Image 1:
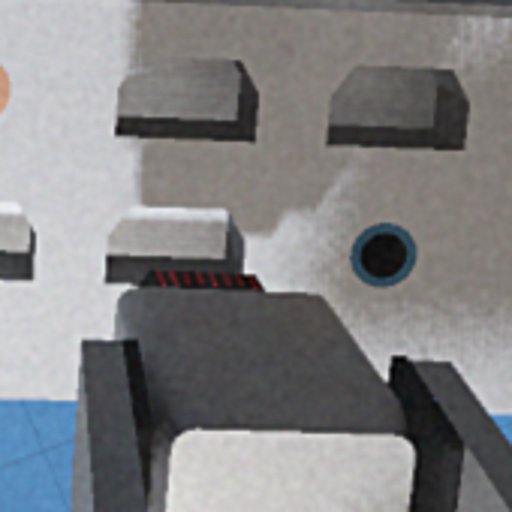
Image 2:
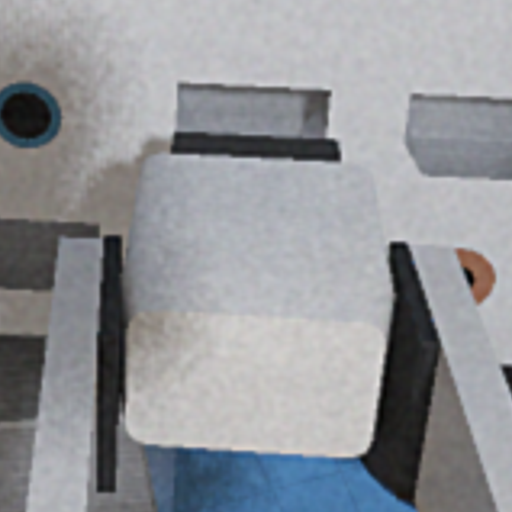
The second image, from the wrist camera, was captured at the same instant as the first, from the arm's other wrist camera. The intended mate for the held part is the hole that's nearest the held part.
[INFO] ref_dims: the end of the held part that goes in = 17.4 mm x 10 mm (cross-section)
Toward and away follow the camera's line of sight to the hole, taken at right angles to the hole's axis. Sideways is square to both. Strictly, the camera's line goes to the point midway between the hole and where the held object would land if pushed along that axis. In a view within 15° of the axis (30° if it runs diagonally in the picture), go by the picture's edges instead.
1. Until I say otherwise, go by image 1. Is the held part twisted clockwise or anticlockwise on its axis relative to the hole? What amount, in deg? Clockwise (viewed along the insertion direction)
0 degrees

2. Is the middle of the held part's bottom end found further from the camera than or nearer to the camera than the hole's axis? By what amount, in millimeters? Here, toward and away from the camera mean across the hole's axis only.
1.4 mm further
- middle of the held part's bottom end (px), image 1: (198, 312)
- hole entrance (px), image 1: (176, 247)
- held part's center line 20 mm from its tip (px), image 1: (238, 399)
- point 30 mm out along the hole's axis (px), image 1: (228, 354)
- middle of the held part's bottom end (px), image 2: (252, 176)
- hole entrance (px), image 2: (251, 127)
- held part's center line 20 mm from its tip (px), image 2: (252, 272)
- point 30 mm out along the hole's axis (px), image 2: (249, 257)
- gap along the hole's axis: 15.9 mm
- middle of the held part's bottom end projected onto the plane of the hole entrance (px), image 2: (253, 114)
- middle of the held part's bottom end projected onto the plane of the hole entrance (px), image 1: (174, 260)

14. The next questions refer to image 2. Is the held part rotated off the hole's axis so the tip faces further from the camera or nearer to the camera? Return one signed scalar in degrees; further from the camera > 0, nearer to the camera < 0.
1

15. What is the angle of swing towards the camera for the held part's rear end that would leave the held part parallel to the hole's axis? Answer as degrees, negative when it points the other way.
-1
